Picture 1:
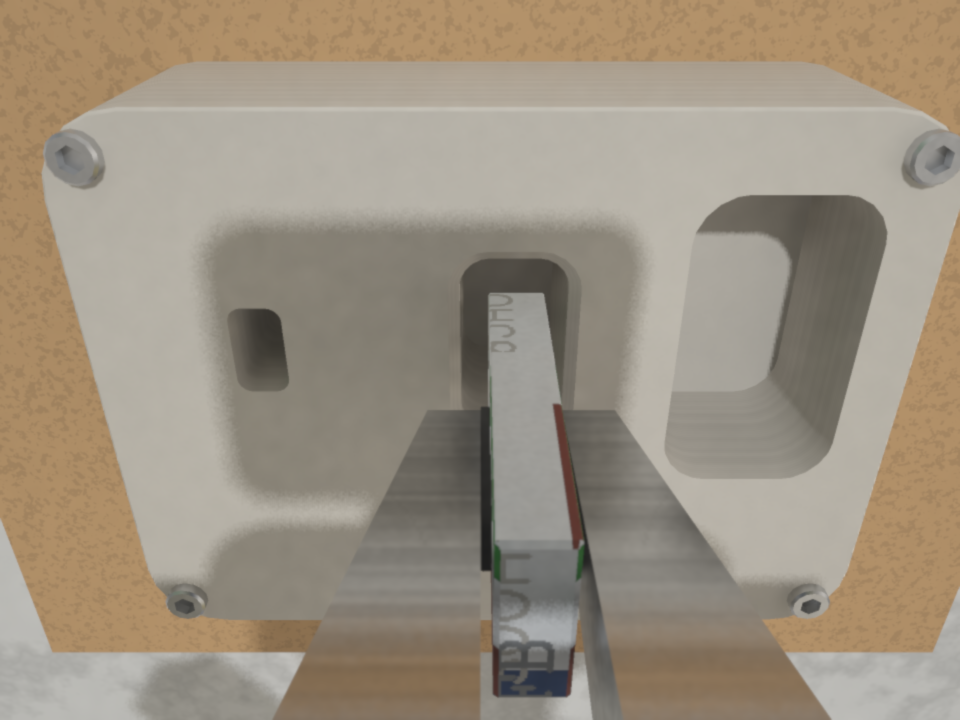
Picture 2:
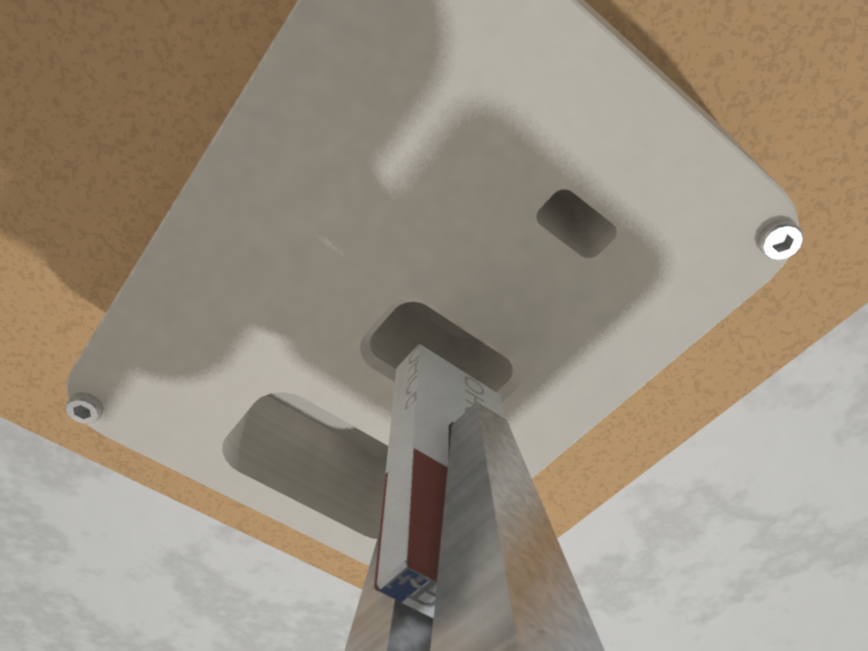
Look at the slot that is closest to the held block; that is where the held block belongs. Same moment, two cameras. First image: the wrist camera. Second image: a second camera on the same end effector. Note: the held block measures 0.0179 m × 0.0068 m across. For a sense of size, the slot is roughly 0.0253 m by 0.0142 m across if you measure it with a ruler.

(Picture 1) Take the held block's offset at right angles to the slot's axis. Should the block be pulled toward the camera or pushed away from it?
pushed
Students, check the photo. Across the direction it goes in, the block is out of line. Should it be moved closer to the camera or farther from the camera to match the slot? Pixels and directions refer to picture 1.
Farther
